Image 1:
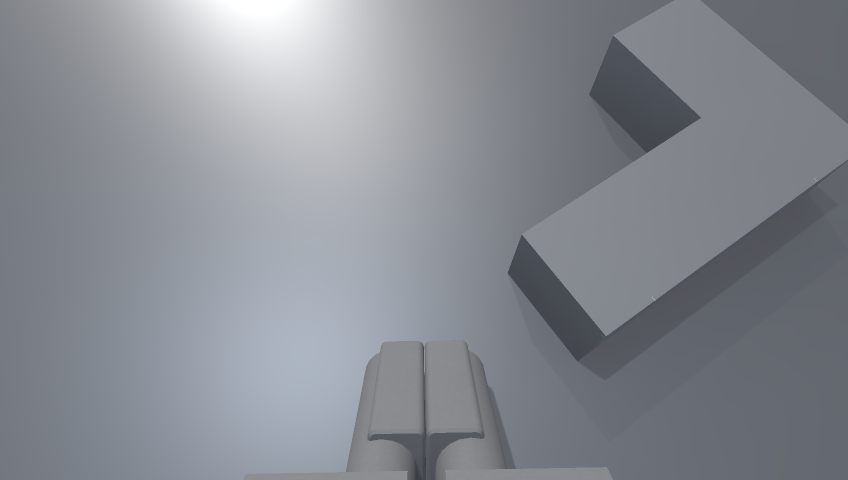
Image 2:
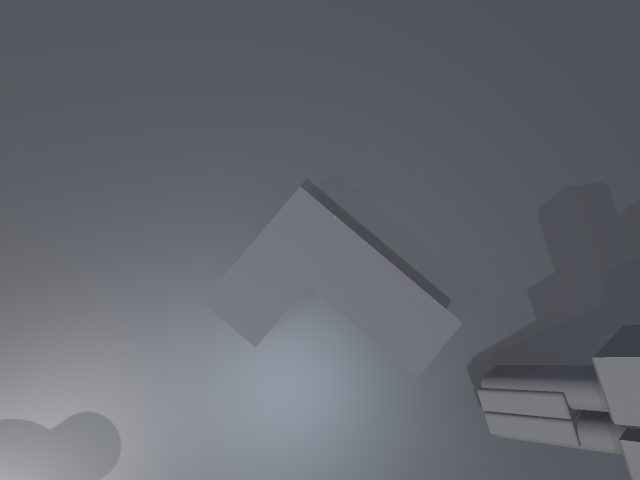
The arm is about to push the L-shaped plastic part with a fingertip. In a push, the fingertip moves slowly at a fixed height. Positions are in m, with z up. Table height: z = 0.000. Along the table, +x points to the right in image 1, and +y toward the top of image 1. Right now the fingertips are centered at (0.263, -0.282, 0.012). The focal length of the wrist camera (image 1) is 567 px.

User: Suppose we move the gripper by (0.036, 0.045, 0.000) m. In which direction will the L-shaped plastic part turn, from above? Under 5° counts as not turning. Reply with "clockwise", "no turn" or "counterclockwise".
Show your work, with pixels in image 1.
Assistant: The push goes from (425, 388) to (563, 209).
In image 1, it goes mostly up.
The center of mass is at (679, 172).
The push's line passes left of the center of mass.
Pushing up, left of the center of mass, turns it clockwise.
Answer: clockwise

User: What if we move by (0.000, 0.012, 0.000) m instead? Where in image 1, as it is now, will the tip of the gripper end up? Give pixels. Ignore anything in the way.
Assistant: (426, 336)

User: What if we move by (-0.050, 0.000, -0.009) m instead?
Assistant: (216, 395)
